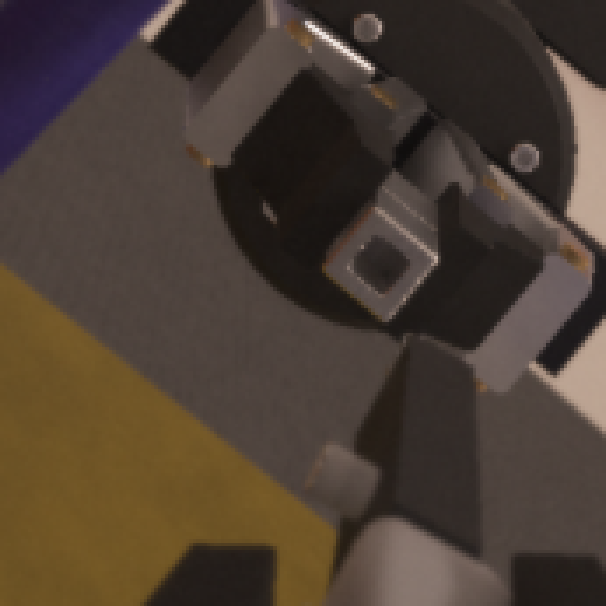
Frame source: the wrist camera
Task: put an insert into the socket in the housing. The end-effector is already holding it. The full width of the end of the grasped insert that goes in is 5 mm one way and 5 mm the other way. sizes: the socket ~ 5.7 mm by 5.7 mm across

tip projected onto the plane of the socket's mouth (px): x=422, y=273

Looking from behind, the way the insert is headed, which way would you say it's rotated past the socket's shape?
Counterclockwise.

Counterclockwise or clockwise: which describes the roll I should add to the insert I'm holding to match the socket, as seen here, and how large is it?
Clockwise, 11°.

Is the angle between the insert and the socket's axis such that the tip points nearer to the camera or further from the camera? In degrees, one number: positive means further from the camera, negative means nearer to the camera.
1

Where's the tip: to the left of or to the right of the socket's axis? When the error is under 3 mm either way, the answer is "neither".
right
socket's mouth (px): x=379, y=265
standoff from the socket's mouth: 27.8 mm
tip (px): x=418, y=363
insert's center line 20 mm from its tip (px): x=411, y=453
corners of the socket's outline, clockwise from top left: x=376, y=232, x=412, y=261, x=382, y=297, x=346, y=268
